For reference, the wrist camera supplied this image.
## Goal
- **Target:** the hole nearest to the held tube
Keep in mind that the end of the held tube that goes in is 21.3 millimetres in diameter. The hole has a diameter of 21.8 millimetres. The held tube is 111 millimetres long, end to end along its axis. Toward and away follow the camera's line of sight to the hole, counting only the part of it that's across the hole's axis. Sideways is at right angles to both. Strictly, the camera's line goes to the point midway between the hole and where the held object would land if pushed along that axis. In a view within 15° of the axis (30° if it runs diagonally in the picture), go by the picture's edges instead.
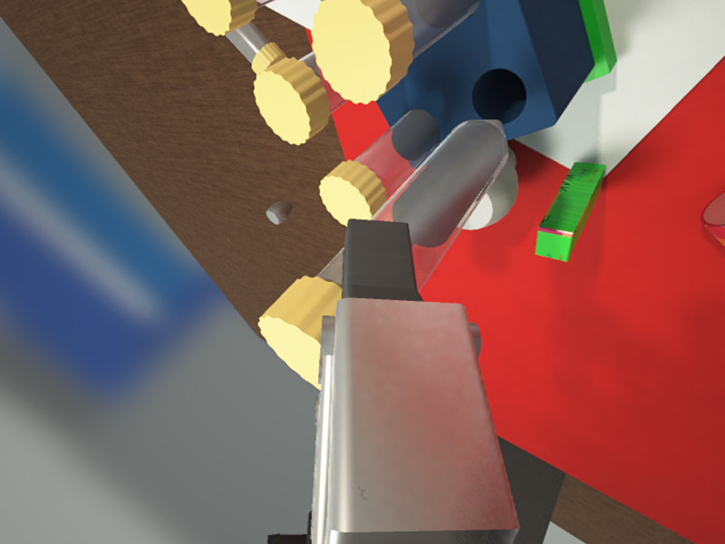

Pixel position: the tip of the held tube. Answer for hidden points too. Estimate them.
(495, 126)

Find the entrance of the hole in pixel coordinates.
(498, 98)

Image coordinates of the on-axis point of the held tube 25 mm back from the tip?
(469, 159)

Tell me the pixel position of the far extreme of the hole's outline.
(481, 118)

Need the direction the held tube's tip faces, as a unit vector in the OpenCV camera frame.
[0.54, -0.65, 0.53]

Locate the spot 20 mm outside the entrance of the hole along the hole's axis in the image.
(476, 121)

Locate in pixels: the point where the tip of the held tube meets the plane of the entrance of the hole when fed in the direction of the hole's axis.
(513, 105)

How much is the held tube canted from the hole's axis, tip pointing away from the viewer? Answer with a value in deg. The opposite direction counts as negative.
4
